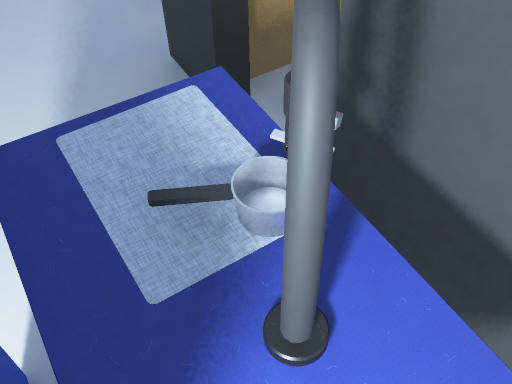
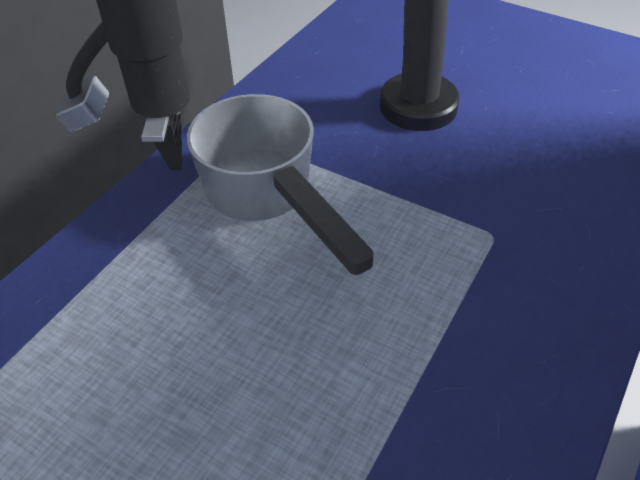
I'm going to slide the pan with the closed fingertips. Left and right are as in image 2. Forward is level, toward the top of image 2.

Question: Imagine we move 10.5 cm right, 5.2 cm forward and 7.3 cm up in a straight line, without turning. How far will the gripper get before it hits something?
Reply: About 1.8 cm
